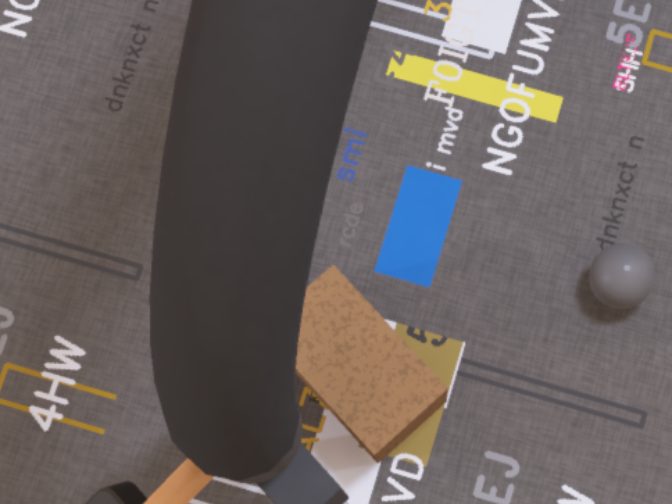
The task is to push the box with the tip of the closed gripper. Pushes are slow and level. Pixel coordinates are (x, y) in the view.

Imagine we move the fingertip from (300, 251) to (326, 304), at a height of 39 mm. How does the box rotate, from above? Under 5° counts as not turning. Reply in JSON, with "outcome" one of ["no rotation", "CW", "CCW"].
{"outcome": "no rotation"}

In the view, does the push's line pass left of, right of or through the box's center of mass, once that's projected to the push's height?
Through it
